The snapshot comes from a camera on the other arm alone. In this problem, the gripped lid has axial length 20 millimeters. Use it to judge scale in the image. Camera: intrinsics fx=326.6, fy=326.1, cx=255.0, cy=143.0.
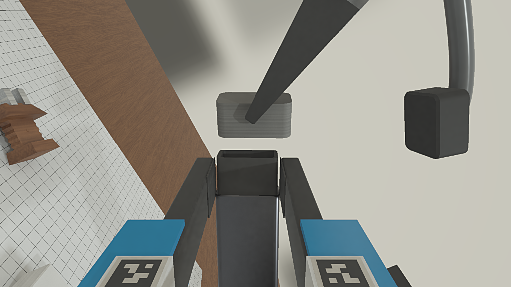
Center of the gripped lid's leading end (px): (254, 130)
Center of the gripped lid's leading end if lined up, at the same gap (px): (247, 129)
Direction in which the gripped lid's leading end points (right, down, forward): [0.00, 0.91, 0.41]
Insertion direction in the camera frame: [0.00, 0.97, 0.25]
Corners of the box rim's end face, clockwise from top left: (219, 149), (277, 150), (278, 158), (215, 158)
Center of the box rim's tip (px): (247, 154)
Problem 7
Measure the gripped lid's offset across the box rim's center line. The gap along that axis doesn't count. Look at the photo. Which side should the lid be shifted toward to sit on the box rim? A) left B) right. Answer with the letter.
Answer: A
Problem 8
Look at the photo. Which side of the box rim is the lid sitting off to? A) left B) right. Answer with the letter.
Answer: B
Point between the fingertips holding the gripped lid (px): (250, 120)
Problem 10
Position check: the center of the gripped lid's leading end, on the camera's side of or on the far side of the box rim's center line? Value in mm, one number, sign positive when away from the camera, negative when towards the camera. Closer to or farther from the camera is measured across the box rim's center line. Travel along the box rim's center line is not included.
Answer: -2.7
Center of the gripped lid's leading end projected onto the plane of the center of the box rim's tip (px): (254, 155)
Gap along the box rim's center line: 15.2 mm
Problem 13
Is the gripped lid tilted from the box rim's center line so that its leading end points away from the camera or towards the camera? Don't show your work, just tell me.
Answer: Away
